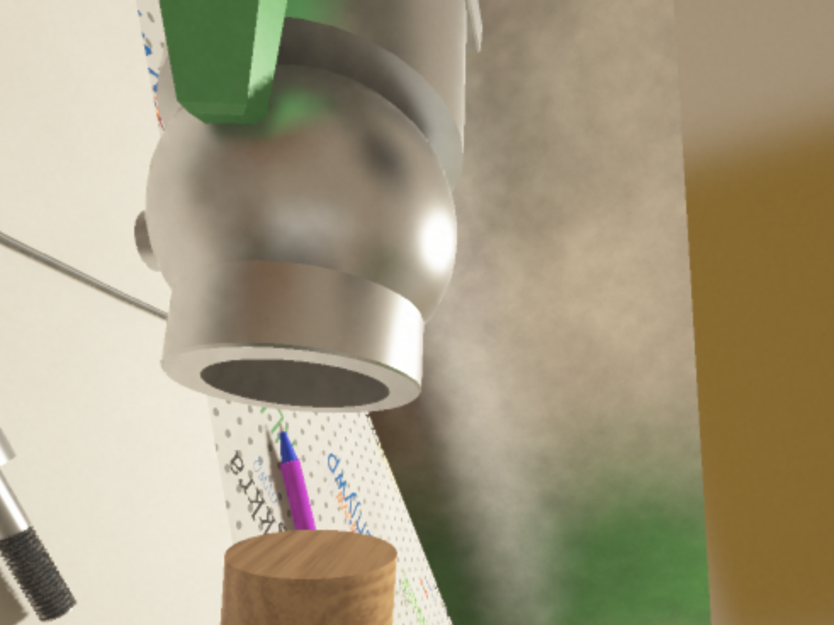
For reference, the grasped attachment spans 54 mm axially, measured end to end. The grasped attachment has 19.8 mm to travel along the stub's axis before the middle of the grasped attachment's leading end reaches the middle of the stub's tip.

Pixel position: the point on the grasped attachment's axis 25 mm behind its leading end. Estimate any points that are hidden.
[316, 197]
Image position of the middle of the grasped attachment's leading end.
[299, 387]
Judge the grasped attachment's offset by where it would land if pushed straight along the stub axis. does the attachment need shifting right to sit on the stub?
yes
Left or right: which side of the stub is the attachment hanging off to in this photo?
left
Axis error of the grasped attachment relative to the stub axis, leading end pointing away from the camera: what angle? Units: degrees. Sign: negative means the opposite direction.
-13.8
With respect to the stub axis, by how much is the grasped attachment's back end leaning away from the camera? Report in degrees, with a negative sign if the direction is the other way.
+13.8
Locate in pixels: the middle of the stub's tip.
[314, 550]
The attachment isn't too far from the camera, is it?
No, it isn't.
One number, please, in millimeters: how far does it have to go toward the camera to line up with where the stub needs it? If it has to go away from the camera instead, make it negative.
-2 mm
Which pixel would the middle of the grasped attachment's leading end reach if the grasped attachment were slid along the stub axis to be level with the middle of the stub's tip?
[288, 556]
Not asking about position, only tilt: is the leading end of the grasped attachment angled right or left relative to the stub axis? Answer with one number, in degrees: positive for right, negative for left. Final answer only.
-1.2
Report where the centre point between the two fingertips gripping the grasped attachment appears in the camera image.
[326, 193]
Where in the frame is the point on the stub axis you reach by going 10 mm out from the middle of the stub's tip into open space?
[319, 469]
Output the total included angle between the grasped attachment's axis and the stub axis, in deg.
13.8
